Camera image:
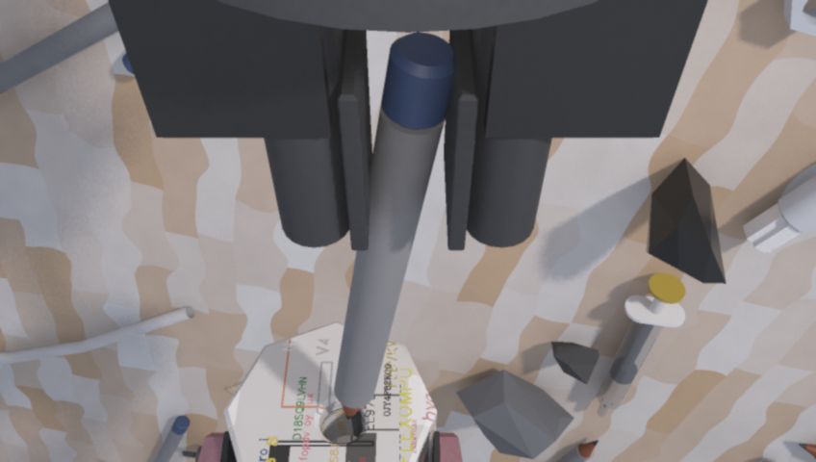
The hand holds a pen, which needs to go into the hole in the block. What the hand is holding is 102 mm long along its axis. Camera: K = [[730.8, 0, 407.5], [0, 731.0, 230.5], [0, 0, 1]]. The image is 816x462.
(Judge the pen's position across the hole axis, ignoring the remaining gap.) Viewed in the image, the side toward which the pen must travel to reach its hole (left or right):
Left

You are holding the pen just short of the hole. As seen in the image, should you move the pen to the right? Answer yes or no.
No

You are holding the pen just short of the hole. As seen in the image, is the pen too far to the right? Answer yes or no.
Yes

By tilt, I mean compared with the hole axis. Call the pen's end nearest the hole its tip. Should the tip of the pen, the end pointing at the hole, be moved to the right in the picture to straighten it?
Yes

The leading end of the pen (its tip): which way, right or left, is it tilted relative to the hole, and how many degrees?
Left, 9°

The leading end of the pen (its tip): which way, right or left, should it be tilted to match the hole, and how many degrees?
Right, 9°

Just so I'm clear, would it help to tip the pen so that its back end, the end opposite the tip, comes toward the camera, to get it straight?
No
